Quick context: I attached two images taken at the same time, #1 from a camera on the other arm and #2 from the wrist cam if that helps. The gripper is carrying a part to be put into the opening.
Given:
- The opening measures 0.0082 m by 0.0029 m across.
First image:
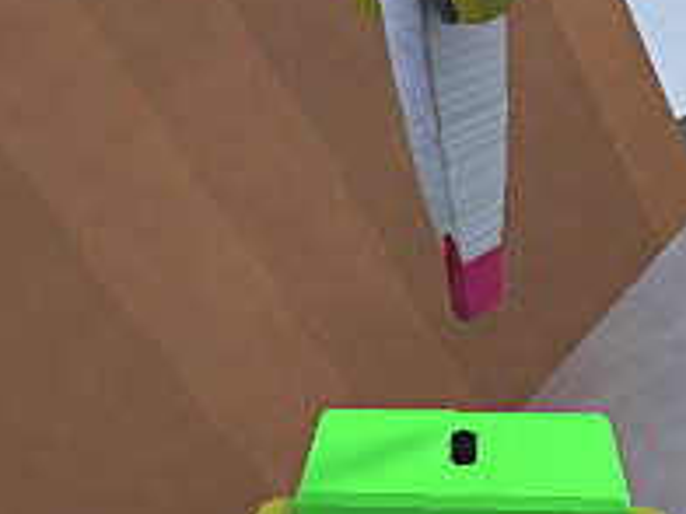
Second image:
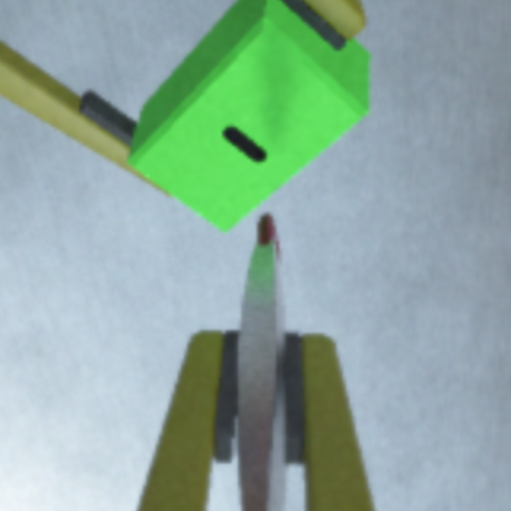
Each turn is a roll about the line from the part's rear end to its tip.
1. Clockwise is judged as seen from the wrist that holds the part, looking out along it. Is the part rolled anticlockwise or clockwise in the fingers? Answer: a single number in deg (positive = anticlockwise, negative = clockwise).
12
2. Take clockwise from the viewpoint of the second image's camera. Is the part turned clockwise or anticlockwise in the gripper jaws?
anticlockwise
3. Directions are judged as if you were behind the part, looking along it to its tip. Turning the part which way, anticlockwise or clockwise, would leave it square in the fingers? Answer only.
clockwise
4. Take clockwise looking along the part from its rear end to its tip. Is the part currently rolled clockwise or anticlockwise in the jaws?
anticlockwise
